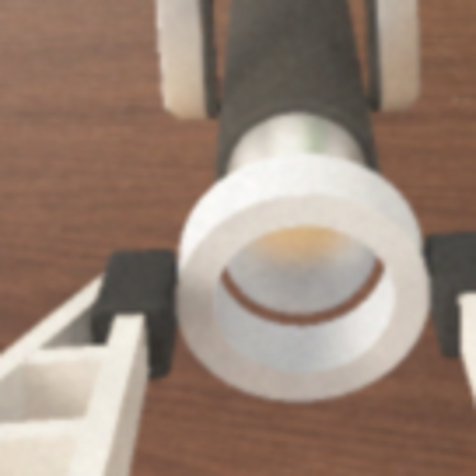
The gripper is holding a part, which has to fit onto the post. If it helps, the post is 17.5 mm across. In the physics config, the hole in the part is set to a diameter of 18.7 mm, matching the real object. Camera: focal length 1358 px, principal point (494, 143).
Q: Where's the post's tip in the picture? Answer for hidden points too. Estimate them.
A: (301, 246)
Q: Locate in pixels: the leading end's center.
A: (302, 257)
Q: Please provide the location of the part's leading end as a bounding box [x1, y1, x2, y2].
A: [180, 153, 420, 353]
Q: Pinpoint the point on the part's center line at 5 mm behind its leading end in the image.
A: (303, 283)
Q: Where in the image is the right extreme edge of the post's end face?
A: (377, 242)
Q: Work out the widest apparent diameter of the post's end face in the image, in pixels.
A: 154 px
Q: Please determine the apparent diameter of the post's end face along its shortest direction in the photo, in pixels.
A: 136 px
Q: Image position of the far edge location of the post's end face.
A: (304, 313)
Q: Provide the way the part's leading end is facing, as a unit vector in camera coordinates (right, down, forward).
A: [-0.15, -0.48, 0.87]
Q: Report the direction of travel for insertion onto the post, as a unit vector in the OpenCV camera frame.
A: [-0.15, -0.38, 0.91]
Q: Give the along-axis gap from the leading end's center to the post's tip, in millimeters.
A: 6.2 mm
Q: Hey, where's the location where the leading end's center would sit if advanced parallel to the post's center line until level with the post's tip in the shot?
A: (301, 232)
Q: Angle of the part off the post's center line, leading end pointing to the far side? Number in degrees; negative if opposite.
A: -6
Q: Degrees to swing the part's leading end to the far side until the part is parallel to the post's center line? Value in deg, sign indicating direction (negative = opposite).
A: 6
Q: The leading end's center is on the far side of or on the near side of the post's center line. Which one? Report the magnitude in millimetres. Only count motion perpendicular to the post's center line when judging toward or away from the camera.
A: near side, 1.7 mm
